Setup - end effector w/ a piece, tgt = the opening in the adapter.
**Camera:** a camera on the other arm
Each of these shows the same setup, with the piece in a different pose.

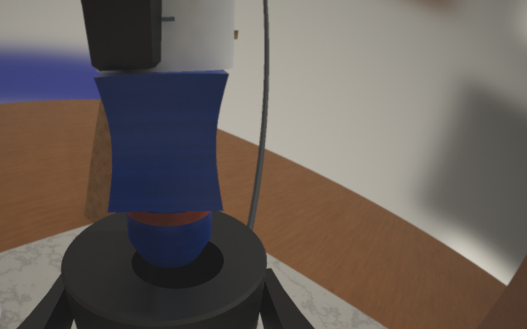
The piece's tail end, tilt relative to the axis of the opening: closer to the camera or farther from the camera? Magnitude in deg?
0 degrees

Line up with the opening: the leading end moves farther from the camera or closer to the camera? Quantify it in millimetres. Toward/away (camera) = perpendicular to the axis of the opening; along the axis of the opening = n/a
closer, 3 mm
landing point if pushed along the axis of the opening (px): (170, 253)
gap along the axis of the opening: 2 mm

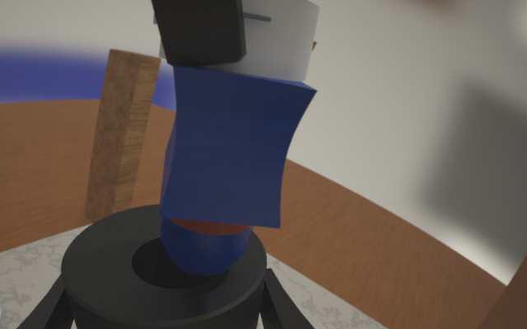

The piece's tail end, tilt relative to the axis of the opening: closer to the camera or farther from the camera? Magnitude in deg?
closer, 2 degrees

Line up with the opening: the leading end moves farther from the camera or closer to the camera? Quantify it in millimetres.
farther, 3 mm
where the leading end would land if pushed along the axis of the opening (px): (200, 263)
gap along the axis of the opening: 3 mm

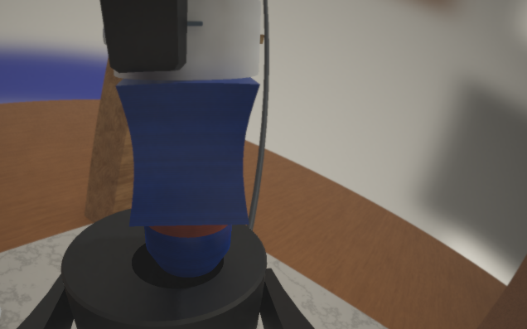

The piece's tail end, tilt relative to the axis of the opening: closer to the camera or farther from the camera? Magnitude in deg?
closer, 2 degrees

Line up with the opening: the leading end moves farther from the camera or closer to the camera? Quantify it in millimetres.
farther, 1 mm
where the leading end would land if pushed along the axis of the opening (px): (188, 259)
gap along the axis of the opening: 1 mm

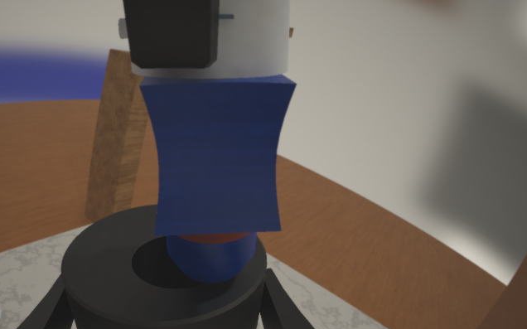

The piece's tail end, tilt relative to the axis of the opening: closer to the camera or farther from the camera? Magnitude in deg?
closer, 4 degrees

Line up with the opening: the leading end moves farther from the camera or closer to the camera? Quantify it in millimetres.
farther, 5 mm
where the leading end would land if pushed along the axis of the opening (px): (210, 267)
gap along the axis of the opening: 3 mm

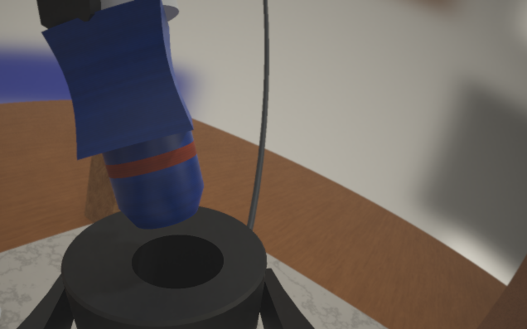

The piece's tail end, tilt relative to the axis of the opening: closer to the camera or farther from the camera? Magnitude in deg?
farther, 9 degrees

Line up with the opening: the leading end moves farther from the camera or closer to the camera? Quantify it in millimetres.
closer, 1 mm
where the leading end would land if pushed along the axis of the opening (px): (168, 257)
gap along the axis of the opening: 16 mm

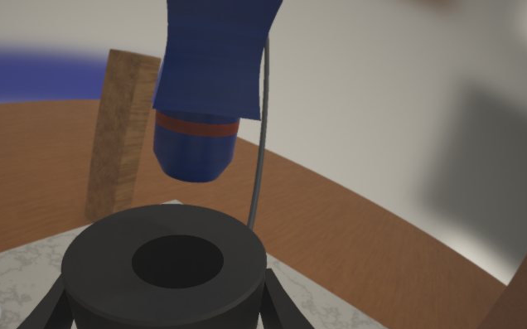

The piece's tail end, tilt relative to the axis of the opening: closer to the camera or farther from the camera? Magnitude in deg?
closer, 3 degrees

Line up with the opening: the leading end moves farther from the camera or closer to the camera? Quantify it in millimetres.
closer, 18 mm
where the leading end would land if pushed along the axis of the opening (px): (191, 229)
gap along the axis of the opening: 24 mm

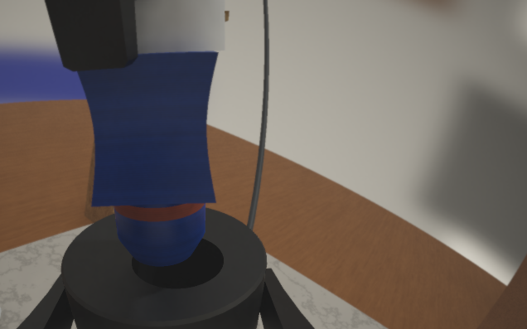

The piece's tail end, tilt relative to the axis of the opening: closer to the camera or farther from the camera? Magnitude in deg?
0 degrees

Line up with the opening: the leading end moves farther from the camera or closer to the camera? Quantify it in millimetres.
farther, 2 mm
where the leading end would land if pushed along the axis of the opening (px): (163, 263)
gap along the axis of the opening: 6 mm

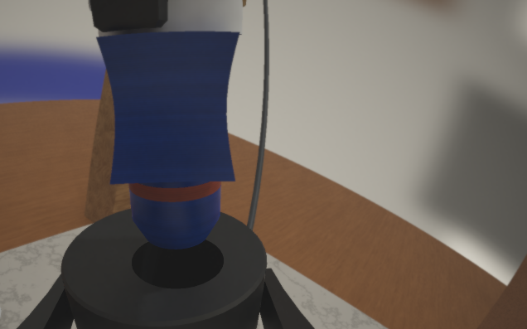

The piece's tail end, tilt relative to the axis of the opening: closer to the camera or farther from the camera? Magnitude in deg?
0 degrees

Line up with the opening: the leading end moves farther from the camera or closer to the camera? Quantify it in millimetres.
0 mm
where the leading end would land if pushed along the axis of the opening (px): (177, 258)
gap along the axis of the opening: 10 mm
